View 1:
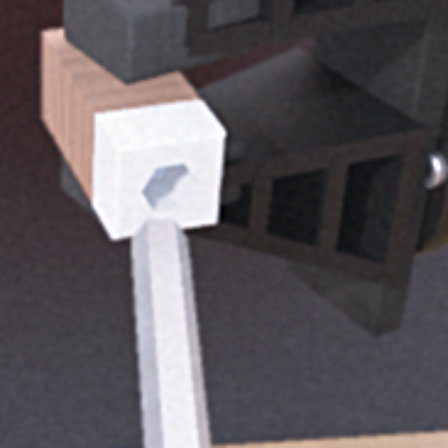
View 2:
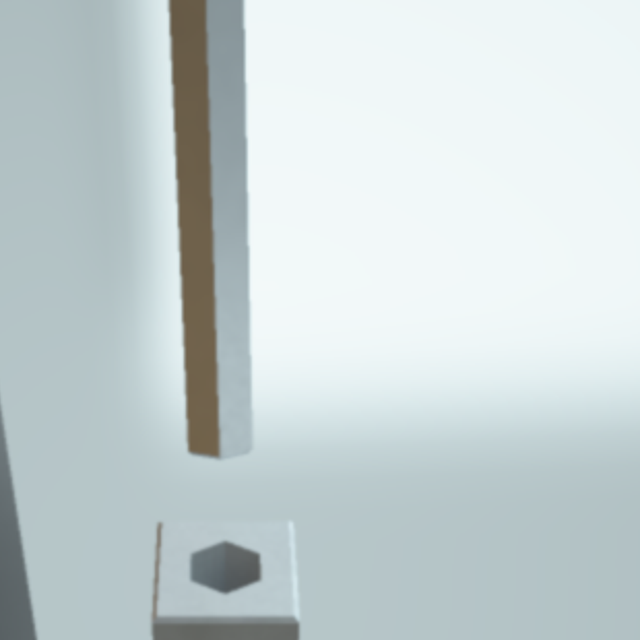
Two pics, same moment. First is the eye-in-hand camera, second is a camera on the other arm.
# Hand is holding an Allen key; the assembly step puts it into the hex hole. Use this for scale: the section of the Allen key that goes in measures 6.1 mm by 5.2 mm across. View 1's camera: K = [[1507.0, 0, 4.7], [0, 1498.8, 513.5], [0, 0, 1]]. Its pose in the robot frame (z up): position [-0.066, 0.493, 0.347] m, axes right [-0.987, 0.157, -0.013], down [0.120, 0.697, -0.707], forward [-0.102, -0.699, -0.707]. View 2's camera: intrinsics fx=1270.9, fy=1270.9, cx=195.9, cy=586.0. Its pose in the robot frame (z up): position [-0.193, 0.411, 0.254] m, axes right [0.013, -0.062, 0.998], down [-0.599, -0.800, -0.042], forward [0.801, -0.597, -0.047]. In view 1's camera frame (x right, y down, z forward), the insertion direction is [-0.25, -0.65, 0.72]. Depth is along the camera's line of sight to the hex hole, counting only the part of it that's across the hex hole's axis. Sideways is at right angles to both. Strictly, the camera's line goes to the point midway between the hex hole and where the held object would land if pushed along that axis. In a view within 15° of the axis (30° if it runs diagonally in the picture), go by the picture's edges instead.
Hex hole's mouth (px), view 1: (169, 188)

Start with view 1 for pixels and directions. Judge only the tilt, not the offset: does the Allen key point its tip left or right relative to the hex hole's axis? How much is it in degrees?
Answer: Right, 14°

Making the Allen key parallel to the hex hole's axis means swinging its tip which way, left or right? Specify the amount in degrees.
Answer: Left, 14°
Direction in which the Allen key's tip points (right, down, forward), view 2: [0.04, 0.90, 0.44]
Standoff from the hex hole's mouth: 9.1 mm
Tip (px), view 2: (220, 448)
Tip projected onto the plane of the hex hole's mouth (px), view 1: (133, 196)
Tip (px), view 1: (159, 237)
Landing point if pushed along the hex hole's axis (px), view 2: (221, 534)

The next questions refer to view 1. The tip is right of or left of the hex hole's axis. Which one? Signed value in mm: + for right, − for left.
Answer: -3.9
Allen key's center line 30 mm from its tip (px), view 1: (174, 412)
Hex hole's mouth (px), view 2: (225, 566)
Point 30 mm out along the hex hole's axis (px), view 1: (266, 335)
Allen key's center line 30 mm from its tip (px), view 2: (208, 48)
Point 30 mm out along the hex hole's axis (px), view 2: (224, 233)

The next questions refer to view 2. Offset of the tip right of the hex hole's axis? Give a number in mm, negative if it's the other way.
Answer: -0.4
